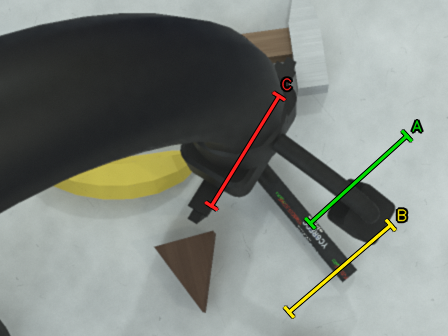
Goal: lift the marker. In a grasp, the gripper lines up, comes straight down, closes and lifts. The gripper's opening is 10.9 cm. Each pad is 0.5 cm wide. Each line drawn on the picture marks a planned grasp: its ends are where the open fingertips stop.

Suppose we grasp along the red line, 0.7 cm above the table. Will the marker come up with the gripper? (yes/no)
yes
